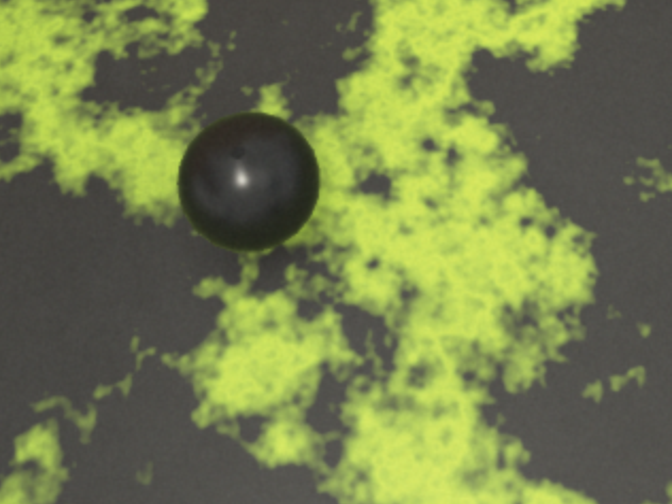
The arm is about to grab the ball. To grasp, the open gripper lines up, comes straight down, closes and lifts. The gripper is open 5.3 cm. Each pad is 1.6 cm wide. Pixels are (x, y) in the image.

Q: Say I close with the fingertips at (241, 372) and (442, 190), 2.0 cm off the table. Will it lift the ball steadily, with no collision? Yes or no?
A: No
